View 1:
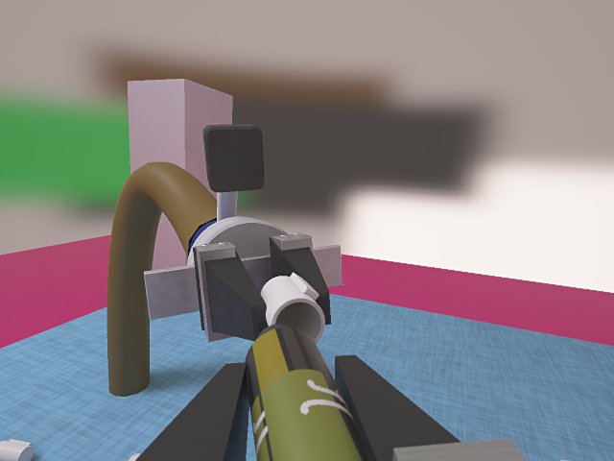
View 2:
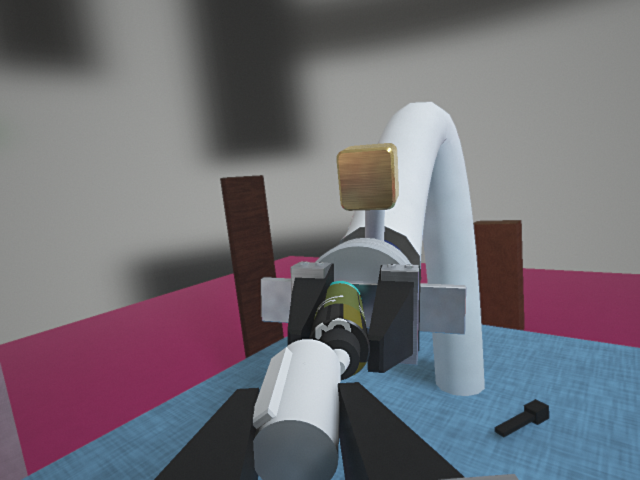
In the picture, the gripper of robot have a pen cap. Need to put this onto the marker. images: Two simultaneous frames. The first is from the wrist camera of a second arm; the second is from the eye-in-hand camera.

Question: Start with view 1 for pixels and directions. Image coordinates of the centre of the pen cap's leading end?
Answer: (298, 325)
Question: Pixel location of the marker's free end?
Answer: (274, 333)
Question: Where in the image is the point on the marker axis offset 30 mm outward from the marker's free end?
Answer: (262, 295)
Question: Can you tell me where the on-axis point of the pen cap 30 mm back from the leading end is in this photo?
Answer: (283, 299)
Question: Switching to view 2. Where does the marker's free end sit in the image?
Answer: (337, 368)
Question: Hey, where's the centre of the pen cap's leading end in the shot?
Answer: (309, 367)
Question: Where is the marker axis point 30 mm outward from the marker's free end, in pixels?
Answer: (335, 427)
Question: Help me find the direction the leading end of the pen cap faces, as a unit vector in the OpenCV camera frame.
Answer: [0.07, -0.24, 0.97]
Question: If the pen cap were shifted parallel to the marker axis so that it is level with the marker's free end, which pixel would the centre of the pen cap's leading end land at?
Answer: (309, 365)
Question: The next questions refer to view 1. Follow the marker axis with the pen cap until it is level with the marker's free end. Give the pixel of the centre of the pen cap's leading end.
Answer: (299, 327)
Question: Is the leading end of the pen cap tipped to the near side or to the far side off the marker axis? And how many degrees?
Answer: near side, 8 degrees
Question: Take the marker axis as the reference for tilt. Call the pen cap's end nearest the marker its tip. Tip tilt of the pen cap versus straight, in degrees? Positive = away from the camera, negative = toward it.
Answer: -8°
